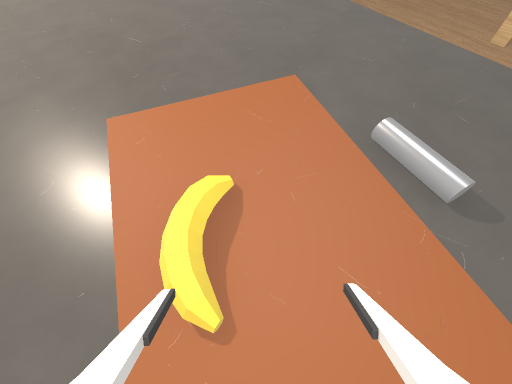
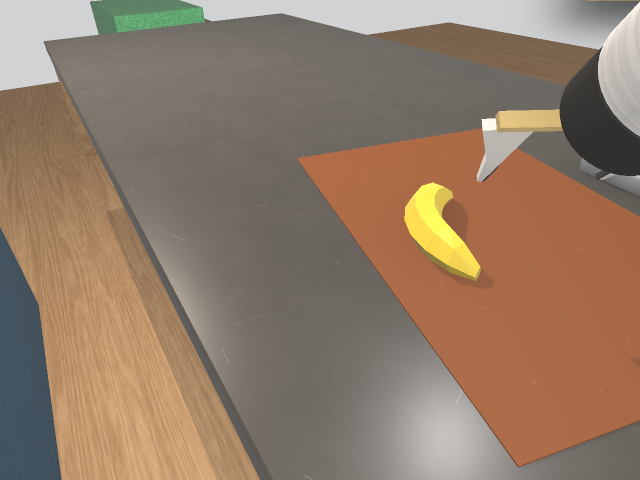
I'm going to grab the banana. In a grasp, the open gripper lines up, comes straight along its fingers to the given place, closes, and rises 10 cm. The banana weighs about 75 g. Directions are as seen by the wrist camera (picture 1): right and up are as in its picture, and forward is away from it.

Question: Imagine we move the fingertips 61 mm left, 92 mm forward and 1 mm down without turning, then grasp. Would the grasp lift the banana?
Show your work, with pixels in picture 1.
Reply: Open fingertips: (136, 248) and (228, 246)
Their height above the table: 11 mm
Way in: clear.
The fingers overlap it by 27 mm from their tips.
Width at the pads: 32 mm
Once gripped, the pads press on it about 5° from head-on.
Weight: about 75 g
Center of mass: (192, 236)
The pads can hold that.
Answer: Yes
